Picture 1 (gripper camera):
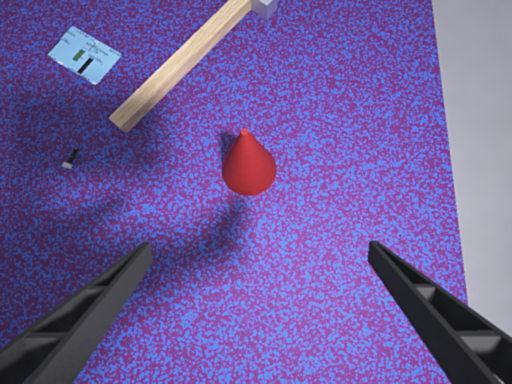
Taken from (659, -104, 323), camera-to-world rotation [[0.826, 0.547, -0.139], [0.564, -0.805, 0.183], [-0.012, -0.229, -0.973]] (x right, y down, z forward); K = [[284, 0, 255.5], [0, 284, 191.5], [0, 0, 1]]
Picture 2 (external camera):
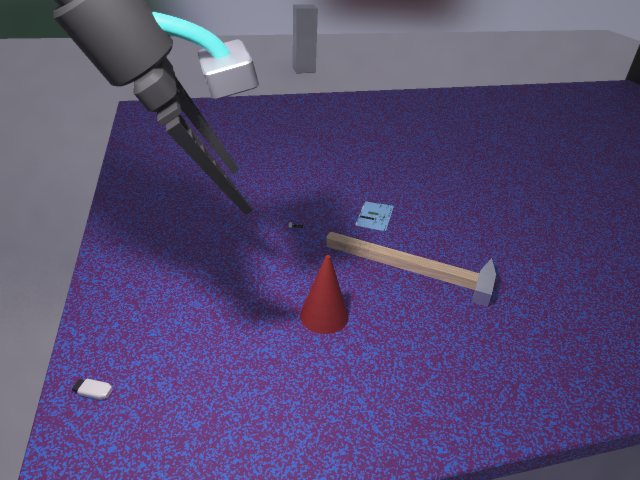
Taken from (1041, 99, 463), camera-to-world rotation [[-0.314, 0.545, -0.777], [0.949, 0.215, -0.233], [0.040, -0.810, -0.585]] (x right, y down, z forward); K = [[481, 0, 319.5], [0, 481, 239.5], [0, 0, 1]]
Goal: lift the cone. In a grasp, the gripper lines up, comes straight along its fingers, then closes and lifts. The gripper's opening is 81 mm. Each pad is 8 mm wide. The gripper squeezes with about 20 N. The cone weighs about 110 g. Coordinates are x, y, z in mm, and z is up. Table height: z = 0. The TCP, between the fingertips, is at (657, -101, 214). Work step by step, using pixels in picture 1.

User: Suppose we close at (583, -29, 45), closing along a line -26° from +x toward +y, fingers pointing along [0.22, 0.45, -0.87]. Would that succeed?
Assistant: Open fingertips: (221, 124) and (258, 188)
Their height above the table: 45 mm
Way in: clear.
The fingers overlap it by 21 mm from their tips.
Width at the pads: 37 mm
Once gripped, the pads press on it about 20° from head-on.
Weight: about 110 g
Center of mass: (248, 161)
The pads can hold that.
Answer: Yes.
